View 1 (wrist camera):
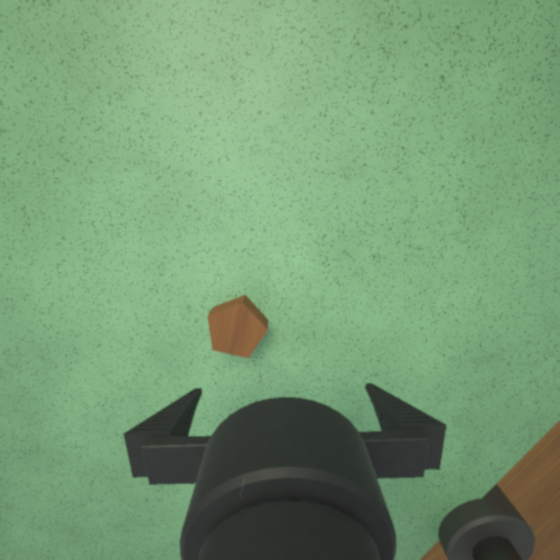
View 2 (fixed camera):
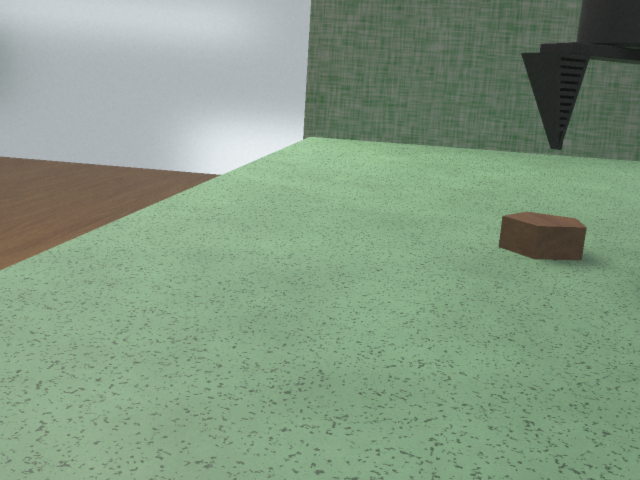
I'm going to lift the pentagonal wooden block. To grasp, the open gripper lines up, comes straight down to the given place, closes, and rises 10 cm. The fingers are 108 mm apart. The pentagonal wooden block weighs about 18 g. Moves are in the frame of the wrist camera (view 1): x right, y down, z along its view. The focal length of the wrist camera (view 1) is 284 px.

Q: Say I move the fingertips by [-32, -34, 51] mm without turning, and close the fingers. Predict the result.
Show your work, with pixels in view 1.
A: Open fingertips: [180, 326] and [308, 323]
Their height above the table: 6 mm
Way in: clear.
The fingers overlap it by 14 mm from their tips.
Width at the pads: 45 mm
Once gripped, the pads press on it head-on.
Weight: about 18 g
Center of mass: [237, 326], 2 mm horizontally from the middle of where it's gripped
The pads can hold that.
Answer: It's held firmly, and lifts cleanly.

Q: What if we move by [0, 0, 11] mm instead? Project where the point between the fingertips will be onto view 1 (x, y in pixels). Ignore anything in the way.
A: [283, 382]

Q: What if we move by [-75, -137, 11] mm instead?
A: [177, 187]

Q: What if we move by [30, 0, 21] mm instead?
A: [324, 377]

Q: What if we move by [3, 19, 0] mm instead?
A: [287, 417]

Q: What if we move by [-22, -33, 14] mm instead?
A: [252, 333]

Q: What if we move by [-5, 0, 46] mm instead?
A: [276, 366]

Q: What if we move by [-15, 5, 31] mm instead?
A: [263, 378]
